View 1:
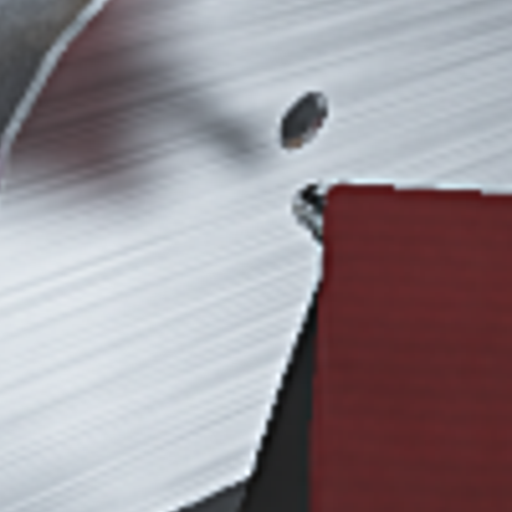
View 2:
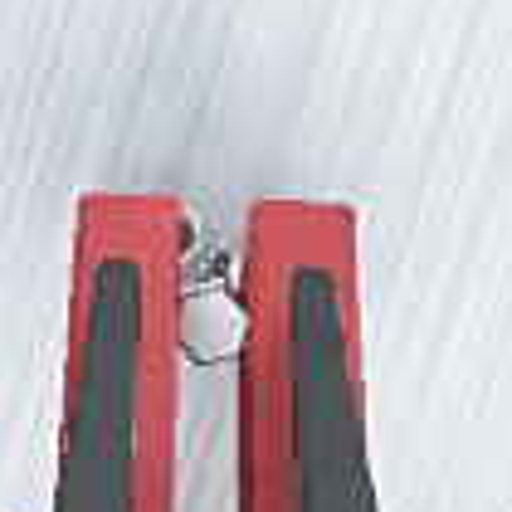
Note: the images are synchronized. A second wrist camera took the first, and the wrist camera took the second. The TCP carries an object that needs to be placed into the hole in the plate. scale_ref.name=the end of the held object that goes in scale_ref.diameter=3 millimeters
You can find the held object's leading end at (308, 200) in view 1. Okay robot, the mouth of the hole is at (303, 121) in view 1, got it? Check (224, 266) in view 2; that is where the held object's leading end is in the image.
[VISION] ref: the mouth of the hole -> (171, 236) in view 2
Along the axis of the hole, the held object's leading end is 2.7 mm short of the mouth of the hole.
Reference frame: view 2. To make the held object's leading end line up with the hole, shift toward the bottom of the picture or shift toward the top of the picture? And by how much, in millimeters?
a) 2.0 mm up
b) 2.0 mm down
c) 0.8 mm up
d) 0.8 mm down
a
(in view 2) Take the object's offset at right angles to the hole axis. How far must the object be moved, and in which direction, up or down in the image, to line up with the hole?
2.0 mm up
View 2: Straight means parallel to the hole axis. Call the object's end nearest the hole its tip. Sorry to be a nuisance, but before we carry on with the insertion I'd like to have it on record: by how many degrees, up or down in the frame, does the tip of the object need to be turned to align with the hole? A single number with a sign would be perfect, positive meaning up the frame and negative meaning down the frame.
-9°
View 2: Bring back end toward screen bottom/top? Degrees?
Toward screen top, 9°
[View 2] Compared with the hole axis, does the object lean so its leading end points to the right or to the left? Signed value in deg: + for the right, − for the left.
3
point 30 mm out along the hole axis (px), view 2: (160, 256)
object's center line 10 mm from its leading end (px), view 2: (217, 298)
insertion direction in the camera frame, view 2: [0.01, -0.09, 1.00]
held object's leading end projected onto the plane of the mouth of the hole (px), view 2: (223, 264)
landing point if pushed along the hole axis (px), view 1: (281, 178)
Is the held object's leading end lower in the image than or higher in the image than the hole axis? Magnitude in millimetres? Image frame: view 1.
3.8 mm lower
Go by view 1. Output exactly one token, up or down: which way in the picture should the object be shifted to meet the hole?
up
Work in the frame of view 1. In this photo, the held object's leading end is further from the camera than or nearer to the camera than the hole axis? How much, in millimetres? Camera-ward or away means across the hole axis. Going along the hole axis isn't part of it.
2.0 mm further
